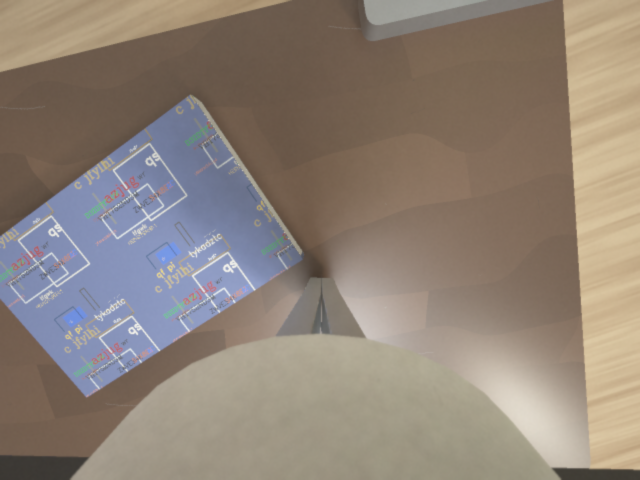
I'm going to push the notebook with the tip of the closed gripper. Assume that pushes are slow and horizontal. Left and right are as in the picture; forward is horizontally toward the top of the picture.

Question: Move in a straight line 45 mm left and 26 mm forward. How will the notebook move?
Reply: It slides, and turns counterclockwise by about 20° (seen from above).

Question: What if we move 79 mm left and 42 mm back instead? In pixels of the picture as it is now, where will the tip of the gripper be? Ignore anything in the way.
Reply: (180, 366)

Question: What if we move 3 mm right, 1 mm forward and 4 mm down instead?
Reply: (326, 290)

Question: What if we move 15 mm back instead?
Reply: (321, 321)

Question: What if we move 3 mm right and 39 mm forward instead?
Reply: (327, 222)
